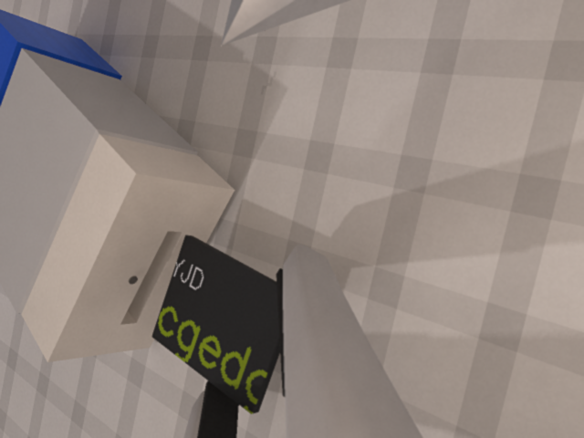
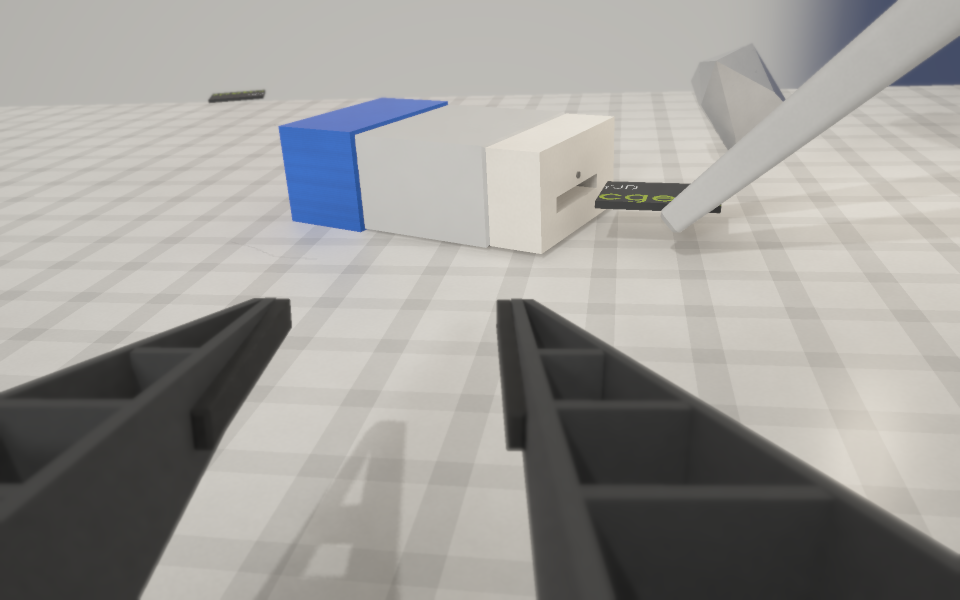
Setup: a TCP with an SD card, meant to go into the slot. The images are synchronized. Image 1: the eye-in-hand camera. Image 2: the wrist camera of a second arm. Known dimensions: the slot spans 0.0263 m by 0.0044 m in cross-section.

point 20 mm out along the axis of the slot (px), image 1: (198, 339)
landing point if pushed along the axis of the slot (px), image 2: (581, 192)
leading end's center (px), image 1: (171, 286)
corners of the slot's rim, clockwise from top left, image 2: (556, 197), (597, 173), (596, 188), (556, 213)
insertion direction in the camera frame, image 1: [-0.63, -0.56, 0.54]
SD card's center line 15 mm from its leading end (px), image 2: (656, 196)
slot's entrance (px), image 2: (577, 192)
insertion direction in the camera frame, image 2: [-0.85, -0.17, 0.49]

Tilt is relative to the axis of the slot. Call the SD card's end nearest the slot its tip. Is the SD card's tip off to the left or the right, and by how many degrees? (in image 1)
The left, 12°

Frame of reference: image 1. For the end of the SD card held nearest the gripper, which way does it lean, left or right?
right
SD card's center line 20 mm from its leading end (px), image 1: (232, 326)
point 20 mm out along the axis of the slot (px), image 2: (646, 200)
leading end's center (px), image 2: (601, 194)

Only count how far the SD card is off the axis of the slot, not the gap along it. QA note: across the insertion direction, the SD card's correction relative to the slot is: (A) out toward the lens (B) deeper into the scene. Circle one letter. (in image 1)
B

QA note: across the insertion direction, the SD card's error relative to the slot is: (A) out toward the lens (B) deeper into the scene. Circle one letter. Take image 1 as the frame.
A

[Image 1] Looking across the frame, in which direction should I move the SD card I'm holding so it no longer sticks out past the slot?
To the left.

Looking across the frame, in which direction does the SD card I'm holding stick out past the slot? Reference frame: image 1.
To the right.

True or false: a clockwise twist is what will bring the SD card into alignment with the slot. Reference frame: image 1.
False
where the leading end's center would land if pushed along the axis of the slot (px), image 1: (158, 269)

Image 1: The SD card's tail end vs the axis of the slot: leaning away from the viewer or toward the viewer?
toward

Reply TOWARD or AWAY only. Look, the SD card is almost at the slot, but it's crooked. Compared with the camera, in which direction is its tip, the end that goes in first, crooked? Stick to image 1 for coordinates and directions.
AWAY
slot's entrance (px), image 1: (151, 279)
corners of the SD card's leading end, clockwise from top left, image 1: (184, 234), (192, 235), (158, 335), (151, 336)
